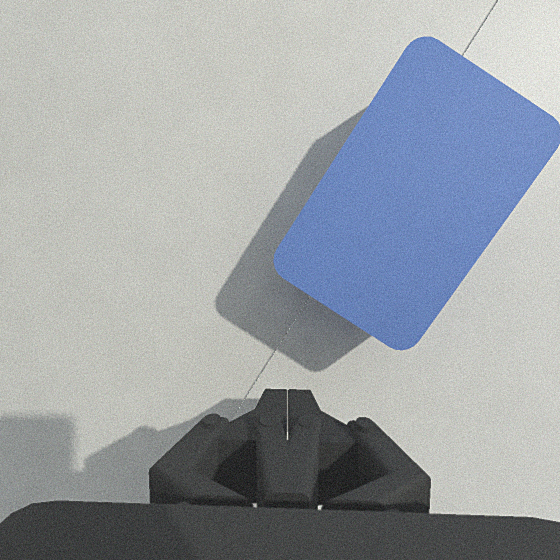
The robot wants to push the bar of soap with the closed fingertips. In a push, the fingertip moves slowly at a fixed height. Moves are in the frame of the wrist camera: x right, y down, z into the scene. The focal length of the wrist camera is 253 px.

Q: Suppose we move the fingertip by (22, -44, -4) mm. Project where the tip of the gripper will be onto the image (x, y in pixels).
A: (352, 290)

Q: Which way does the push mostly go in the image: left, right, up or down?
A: up

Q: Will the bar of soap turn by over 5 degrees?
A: No
